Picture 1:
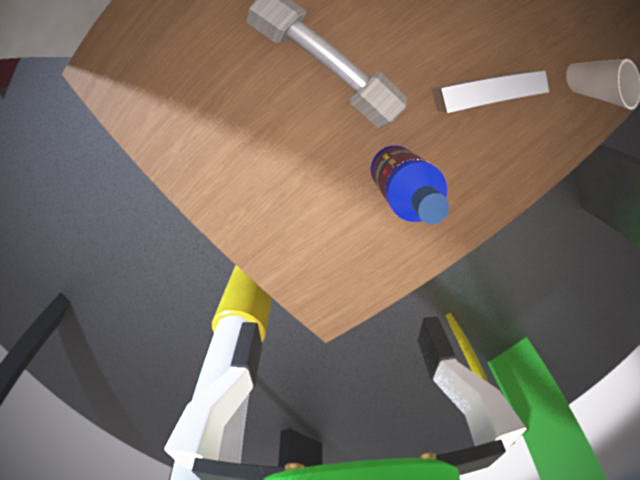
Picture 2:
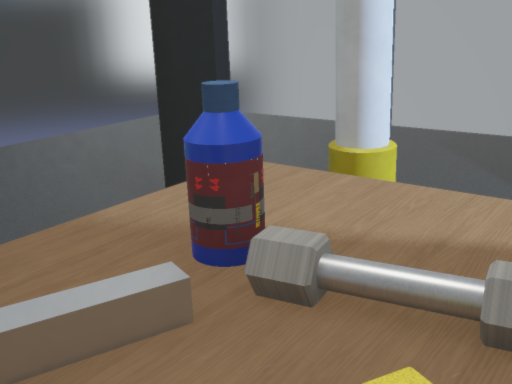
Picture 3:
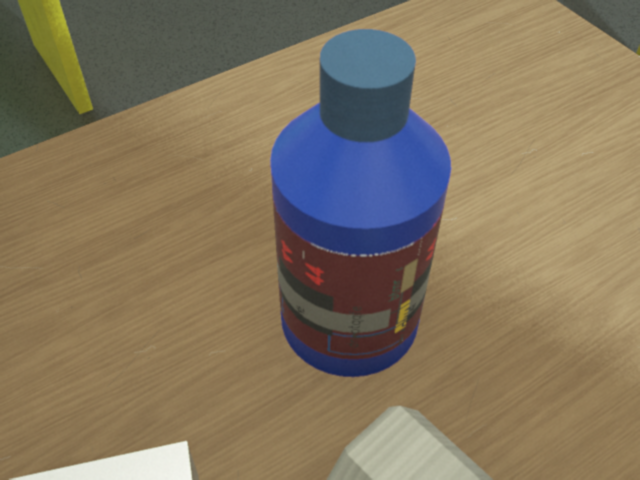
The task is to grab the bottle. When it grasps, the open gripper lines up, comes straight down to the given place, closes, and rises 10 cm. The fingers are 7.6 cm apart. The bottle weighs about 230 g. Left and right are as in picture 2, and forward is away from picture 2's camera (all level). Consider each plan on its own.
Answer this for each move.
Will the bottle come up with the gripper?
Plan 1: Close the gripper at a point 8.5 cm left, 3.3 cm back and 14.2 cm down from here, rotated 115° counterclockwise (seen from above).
Yes
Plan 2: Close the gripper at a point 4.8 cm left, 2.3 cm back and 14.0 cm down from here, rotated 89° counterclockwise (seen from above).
No
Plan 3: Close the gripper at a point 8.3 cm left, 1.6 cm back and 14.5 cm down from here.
No
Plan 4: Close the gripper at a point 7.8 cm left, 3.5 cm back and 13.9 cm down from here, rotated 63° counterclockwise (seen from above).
Yes
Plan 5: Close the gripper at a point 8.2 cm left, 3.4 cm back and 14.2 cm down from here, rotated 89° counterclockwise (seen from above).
Yes
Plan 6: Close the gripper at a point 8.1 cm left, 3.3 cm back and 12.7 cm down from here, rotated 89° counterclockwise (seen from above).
Yes
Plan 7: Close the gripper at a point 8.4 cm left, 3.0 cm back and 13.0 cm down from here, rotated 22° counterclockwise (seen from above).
Yes
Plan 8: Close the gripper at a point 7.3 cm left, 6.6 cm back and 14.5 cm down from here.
No
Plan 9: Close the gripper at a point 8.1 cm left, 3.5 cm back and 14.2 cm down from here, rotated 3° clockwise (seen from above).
Yes
